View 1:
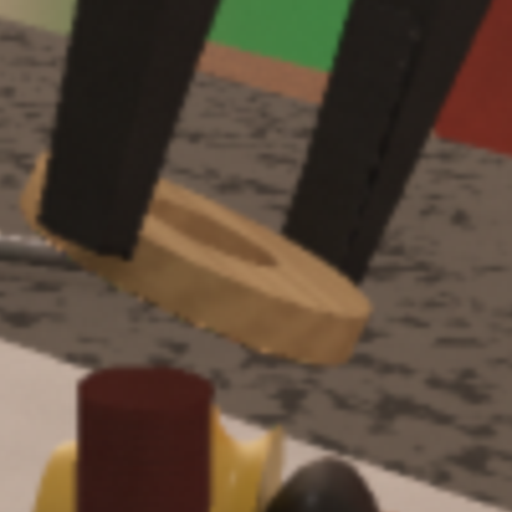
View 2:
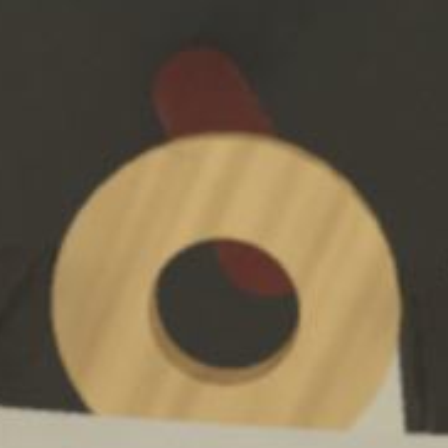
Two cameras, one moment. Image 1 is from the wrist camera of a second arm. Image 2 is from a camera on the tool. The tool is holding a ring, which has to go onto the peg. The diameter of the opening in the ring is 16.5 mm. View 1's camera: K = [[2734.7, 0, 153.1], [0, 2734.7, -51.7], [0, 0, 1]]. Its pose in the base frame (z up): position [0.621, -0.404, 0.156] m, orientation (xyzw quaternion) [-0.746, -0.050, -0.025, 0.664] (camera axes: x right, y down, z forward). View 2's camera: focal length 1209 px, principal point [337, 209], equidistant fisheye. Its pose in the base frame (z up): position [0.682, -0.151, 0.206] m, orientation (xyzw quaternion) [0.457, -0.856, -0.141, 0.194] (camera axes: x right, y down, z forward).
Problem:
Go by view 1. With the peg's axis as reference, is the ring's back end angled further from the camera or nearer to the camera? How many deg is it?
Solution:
further, 4 deg
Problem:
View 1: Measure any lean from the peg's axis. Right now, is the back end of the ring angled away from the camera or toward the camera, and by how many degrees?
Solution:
Away from the camera, 4 degrees
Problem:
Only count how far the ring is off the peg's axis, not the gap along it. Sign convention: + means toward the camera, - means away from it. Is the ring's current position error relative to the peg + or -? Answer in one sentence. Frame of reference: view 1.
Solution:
The error is -.
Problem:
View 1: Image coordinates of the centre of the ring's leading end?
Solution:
[182, 280]
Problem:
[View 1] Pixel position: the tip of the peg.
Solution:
[145, 386]
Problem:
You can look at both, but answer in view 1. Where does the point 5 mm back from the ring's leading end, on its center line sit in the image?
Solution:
[203, 236]
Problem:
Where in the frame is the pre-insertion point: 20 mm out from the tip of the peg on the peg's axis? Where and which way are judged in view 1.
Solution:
[148, 195]
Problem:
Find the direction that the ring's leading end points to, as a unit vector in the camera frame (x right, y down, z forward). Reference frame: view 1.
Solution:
[-0.42, 0.90, 0.09]
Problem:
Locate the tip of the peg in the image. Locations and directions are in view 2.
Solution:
[277, 244]
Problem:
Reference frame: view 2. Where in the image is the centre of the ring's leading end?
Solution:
[228, 299]
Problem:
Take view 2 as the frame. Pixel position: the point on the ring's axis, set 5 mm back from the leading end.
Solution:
[224, 311]
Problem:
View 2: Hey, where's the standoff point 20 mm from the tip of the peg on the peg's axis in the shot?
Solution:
[323, 334]
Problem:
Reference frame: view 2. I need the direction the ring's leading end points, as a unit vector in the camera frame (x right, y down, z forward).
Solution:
[0.00, -0.18, 0.98]
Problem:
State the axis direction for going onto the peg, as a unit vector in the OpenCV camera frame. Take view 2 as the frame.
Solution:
[-0.29, -0.45, 0.85]
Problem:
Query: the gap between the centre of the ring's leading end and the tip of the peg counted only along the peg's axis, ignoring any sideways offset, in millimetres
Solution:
9.2 mm
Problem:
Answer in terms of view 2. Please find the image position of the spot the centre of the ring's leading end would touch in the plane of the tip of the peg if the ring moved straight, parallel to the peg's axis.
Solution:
[212, 259]
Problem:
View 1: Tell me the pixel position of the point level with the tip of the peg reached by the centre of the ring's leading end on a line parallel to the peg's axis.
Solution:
[181, 365]
